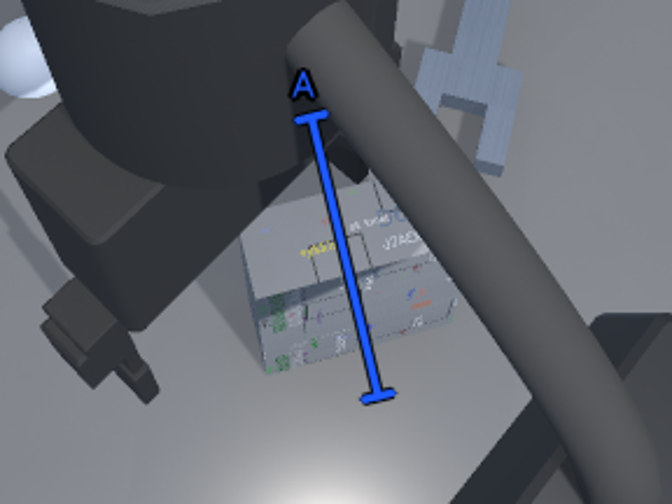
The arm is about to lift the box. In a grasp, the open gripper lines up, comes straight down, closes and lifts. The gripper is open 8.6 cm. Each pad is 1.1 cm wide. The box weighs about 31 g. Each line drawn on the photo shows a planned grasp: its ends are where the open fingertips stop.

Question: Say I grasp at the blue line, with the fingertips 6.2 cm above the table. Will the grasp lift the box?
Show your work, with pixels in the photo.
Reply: Open fingertips: [311, 117] and [378, 396]
Way in: clear.
The fingers overlap it by 1.8 cm from their tips.
Width at the pads: 2.4 cm
Once gripped, the pads press on it head-on.
Weight: about 31 g
Center of mass: [353, 274], 0.4 cm horizontally from the middle of where it's gripped
The pads can hold that.
Answer: Yes.
